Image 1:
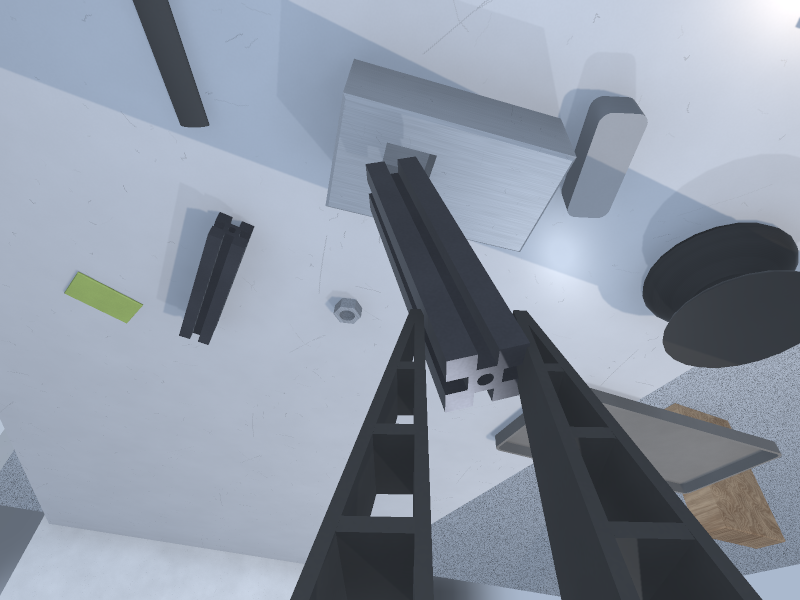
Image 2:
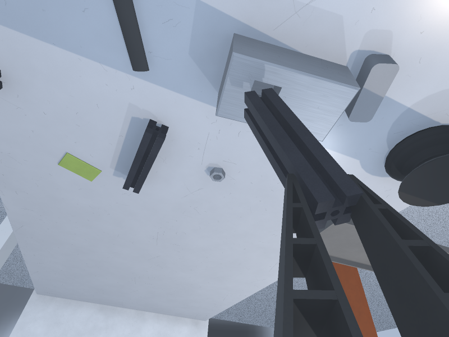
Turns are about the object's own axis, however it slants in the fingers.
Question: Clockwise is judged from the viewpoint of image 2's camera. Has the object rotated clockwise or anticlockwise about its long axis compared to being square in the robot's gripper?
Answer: Anticlockwise
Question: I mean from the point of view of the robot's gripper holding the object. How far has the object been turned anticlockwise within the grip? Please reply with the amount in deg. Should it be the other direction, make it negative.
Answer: 3
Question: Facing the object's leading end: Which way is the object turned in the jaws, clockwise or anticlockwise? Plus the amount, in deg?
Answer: 3° clockwise
